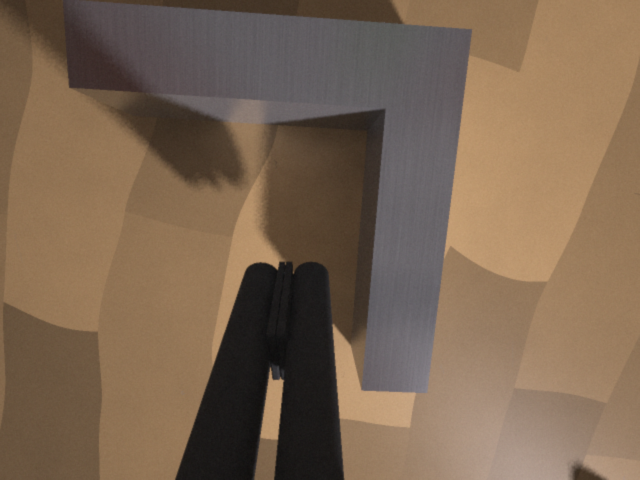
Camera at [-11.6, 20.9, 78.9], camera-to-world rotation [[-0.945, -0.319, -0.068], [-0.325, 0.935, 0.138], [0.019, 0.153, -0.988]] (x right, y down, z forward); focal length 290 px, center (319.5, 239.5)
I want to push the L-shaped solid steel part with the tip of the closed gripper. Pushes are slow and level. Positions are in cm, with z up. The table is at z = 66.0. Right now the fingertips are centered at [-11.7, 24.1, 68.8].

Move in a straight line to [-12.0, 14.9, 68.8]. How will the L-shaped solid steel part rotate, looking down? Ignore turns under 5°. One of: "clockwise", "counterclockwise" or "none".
none
